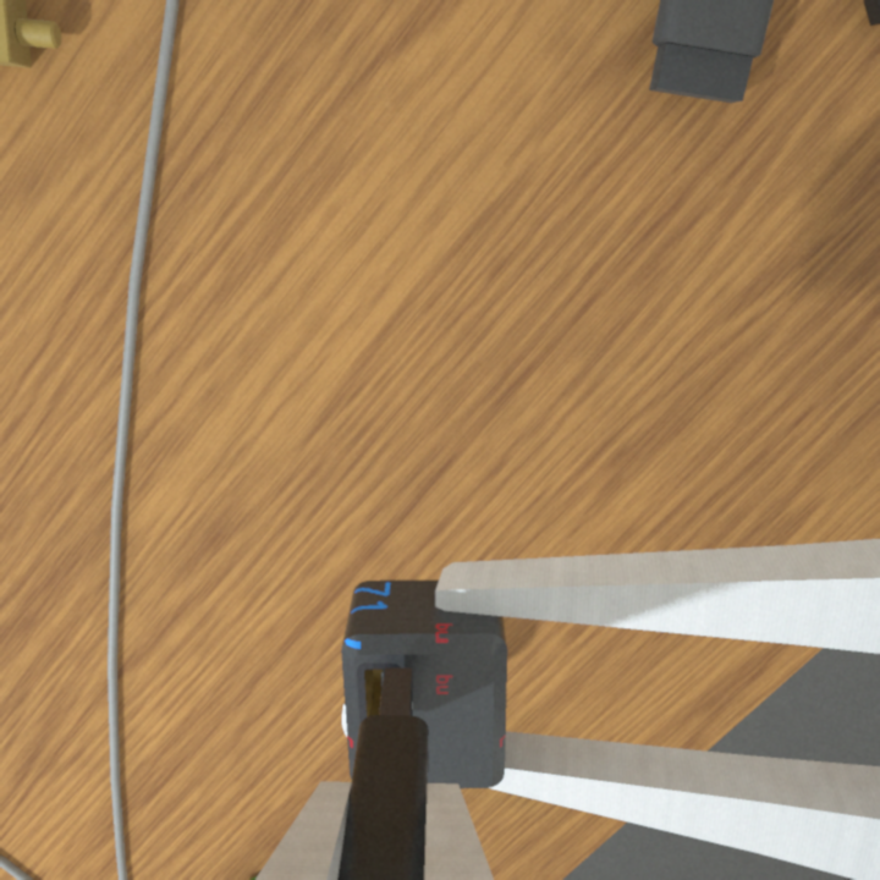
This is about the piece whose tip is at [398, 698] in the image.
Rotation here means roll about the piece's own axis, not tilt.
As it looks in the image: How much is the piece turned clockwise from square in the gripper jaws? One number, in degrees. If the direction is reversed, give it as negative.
0
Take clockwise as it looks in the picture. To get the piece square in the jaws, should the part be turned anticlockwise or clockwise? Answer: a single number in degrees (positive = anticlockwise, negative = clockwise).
0
